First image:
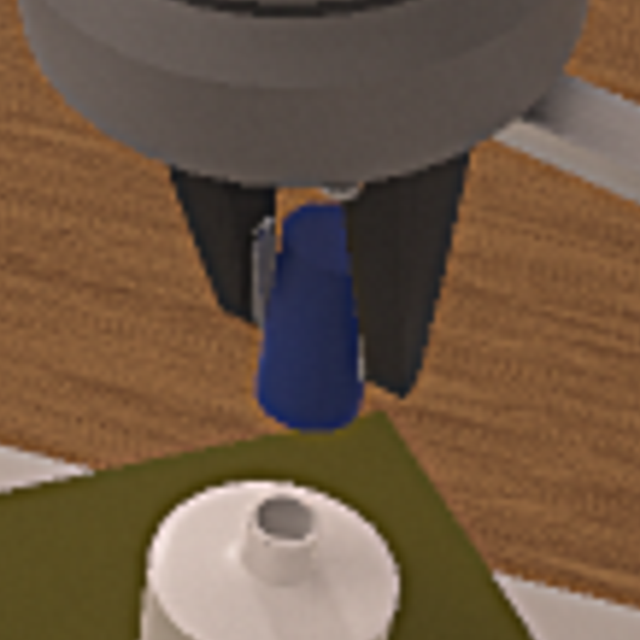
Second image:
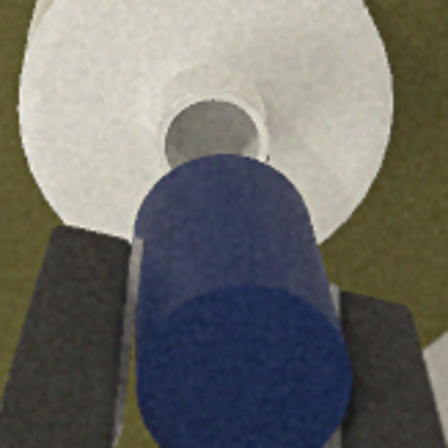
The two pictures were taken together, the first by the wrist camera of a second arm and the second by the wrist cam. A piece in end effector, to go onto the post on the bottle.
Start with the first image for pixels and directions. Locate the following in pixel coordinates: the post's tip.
(285, 518)
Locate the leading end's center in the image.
(308, 396)
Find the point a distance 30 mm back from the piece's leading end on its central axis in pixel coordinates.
(339, 237)
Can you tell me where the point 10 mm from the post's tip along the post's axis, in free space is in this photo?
(294, 474)
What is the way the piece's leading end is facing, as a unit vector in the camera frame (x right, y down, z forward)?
[-0.06, 0.71, 0.70]
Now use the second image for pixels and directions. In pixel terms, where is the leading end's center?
(222, 238)
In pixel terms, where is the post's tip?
(212, 145)
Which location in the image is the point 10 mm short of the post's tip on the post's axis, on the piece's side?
(217, 178)
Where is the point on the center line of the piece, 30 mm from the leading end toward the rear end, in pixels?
(244, 383)
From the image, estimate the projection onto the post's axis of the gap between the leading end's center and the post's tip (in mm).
26.2 mm
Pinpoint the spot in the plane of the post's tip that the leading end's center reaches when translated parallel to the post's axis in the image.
(210, 144)
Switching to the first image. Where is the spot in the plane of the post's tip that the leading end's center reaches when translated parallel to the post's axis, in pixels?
(284, 518)
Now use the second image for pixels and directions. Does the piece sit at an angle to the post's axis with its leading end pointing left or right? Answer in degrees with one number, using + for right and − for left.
0
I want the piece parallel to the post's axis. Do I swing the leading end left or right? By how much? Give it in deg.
0°
